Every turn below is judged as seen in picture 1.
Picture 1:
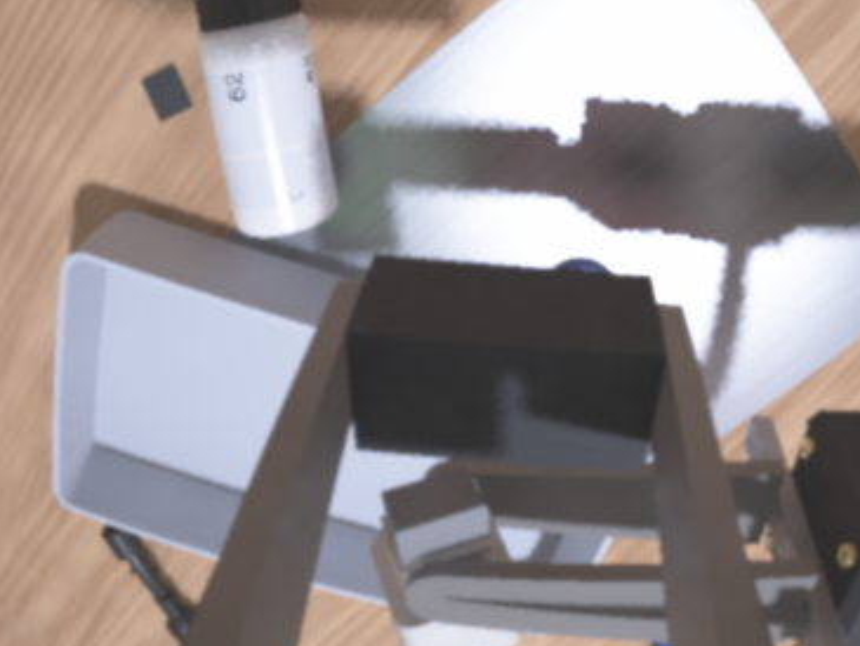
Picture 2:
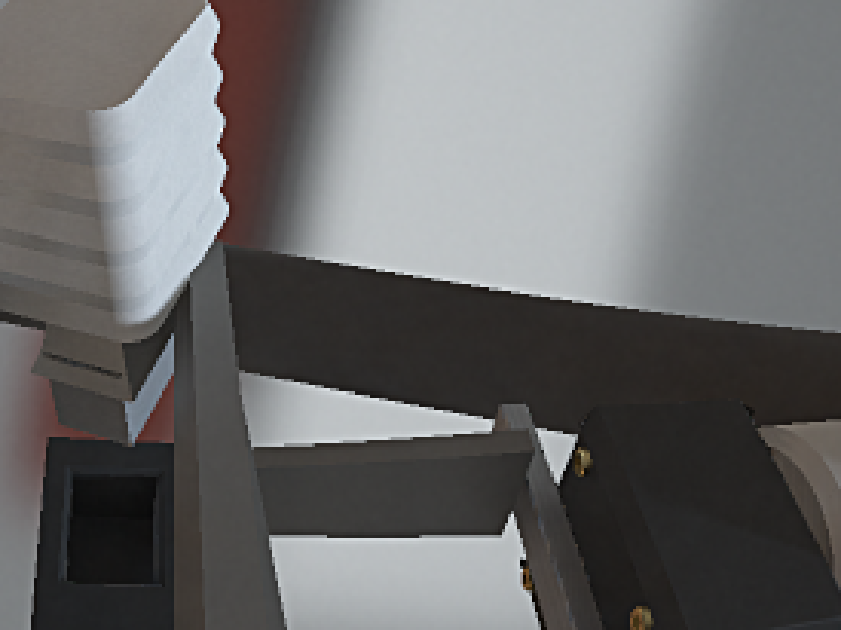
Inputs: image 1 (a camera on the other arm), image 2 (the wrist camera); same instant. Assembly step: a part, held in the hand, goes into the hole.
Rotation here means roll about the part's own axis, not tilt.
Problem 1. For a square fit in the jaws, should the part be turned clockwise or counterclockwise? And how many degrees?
Clockwise, 23°
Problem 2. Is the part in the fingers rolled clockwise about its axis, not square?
No
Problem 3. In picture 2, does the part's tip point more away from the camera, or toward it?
Away
